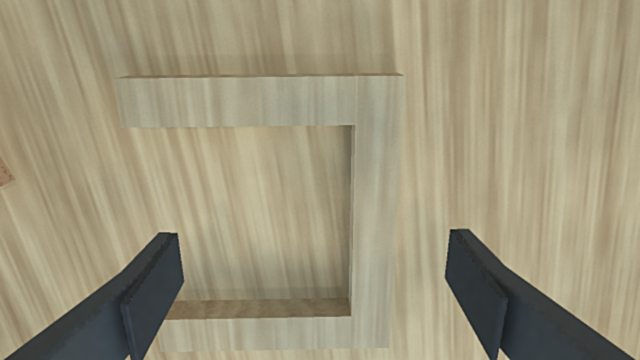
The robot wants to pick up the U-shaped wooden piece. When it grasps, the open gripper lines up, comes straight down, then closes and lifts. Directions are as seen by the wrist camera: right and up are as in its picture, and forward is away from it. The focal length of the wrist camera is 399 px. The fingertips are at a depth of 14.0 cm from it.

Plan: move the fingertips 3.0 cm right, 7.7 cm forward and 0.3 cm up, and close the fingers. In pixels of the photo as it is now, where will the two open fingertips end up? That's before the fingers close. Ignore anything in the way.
(285, 224) and (456, 222)

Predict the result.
It's held firmly, and lifts cleanly.
